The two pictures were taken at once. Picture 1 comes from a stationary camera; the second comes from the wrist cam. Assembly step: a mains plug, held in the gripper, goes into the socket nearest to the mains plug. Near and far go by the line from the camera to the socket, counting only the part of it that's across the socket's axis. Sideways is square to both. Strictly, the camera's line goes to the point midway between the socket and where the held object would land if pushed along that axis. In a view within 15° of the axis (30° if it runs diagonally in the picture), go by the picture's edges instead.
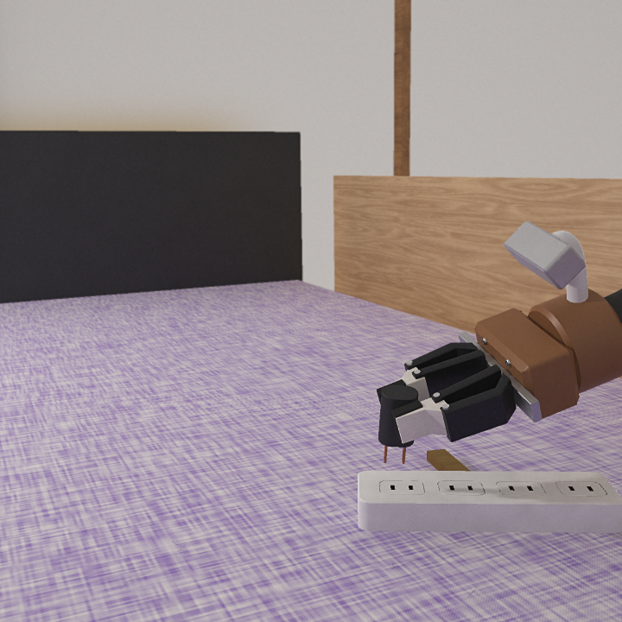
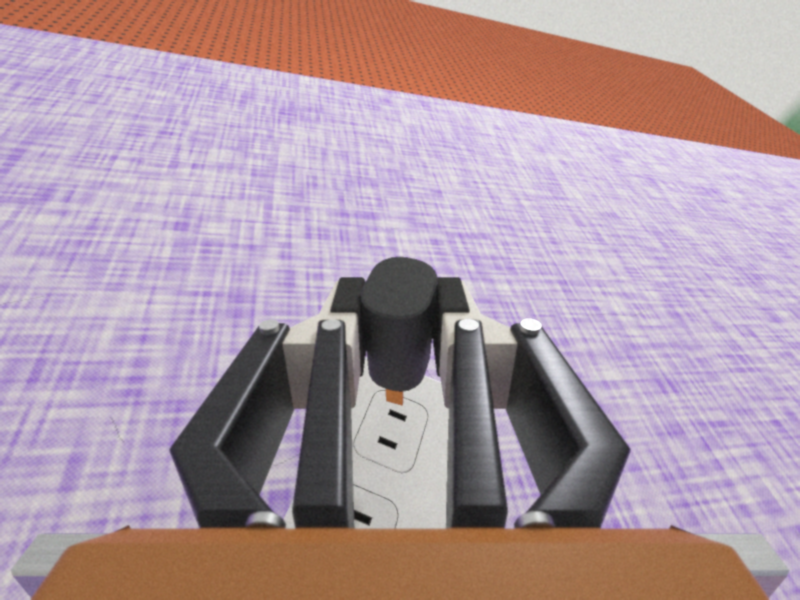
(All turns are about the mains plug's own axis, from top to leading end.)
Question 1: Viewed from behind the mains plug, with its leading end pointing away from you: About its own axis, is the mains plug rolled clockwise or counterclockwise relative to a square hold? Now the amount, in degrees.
17 deg clockwise
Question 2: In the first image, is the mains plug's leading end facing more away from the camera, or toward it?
away
